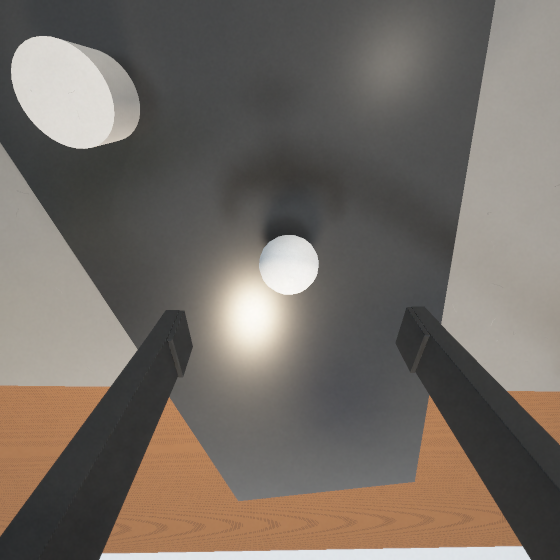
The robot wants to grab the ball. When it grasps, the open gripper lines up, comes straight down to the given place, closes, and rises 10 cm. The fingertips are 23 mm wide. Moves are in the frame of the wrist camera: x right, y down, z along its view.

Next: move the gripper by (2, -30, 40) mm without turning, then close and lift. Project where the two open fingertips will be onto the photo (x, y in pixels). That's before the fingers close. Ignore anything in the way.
(213, 269) and (375, 267)

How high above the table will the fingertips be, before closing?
37 mm

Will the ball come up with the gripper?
No.

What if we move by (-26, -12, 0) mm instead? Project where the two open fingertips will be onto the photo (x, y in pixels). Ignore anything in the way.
(132, 303) and (344, 300)

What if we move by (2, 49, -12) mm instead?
(184, 448) and (417, 442)

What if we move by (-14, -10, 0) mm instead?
(158, 308) and (370, 305)

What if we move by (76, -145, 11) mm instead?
(345, 41) and (537, 42)
